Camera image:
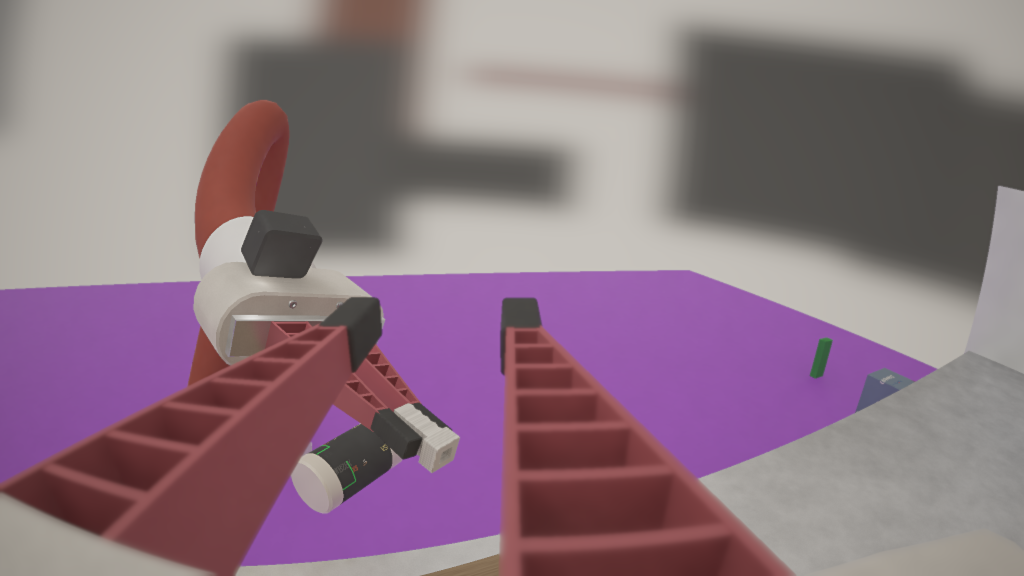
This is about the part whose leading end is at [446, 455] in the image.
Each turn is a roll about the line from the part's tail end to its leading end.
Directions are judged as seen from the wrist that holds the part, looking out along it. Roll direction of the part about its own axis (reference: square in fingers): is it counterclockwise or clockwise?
Clockwise
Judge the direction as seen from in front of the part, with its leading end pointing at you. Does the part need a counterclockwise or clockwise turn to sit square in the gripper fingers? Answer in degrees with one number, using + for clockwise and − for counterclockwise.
12
